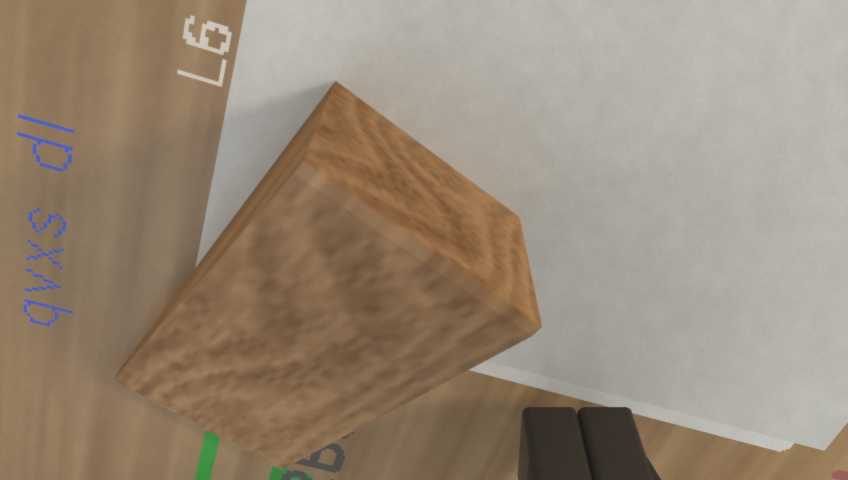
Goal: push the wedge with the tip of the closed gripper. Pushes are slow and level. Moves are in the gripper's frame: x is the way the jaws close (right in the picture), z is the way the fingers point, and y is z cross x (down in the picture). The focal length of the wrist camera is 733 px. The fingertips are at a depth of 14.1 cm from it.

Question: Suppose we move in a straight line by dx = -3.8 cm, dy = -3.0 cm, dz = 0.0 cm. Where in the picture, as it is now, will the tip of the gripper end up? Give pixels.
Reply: (365, 315)

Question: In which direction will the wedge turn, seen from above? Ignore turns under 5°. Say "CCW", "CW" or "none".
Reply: none
